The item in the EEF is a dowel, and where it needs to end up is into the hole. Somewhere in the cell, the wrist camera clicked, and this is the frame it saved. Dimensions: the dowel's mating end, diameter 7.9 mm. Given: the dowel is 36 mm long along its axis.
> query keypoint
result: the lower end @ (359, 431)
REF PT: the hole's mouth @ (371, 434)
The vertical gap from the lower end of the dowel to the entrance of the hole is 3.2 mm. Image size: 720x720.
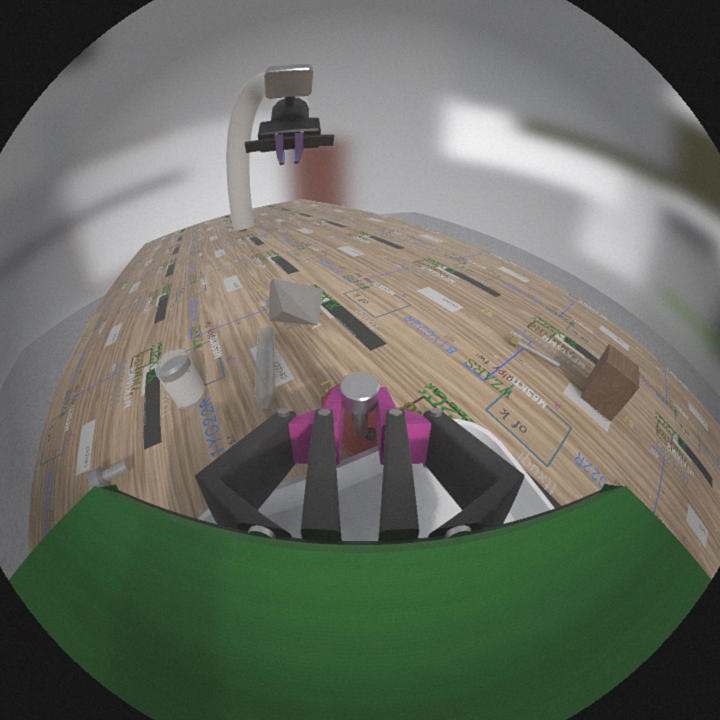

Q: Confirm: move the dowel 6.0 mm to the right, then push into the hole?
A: Yes. It's already straight, so go ahead.
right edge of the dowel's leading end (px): (367, 431)
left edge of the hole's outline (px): (363, 433)
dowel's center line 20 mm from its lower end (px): (359, 408)
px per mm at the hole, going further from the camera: 1.6
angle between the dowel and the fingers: 63 deg
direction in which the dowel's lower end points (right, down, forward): [0.00, 0.74, 0.67]
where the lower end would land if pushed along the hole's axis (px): (359, 434)
